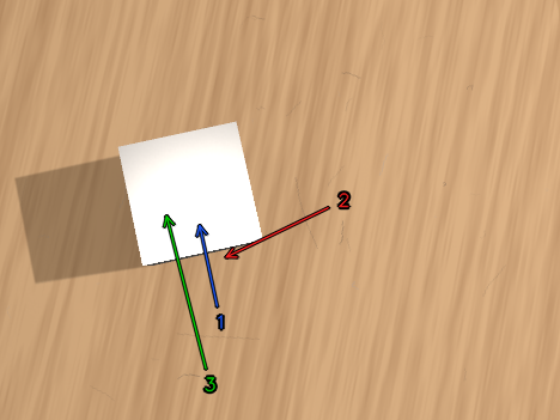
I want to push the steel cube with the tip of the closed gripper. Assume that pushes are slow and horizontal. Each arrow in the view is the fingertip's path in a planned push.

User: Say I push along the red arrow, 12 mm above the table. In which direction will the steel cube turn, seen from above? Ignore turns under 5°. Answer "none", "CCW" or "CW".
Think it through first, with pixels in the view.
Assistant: The push goes from [328, 207] to [226, 256].
In the view, it goes mostly left.
The center of mass is at [192, 198].
The push's line passes below the center of mass.
Pushing left, below the center of mass, turns it clockwise.
Answer: CW
